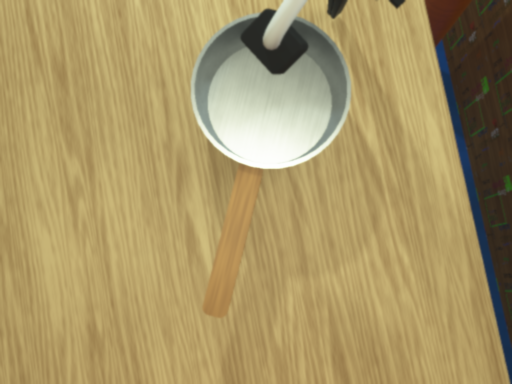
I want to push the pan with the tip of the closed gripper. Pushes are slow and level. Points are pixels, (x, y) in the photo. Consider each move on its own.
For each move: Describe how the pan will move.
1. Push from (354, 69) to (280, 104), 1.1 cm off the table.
It slides along with almost no turn.
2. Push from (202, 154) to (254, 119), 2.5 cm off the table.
It slides along with almost no turn.
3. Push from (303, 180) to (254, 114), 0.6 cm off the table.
It slides, and turns clockwise by about 10° (seen from above).
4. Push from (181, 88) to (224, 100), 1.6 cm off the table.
It slides along with almost no turn.
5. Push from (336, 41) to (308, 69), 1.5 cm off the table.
It slides along with almost no turn.
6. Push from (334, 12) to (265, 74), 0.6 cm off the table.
It slides, and turns counterclockwise by about 15° (seen from above).
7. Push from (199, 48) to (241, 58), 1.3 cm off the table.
It slides, and turns clockwise by about 15° (seen from above).
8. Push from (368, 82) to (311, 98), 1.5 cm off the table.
It slides along with almost no turn.
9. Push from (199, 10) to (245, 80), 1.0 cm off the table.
It slides along with almost no turn.
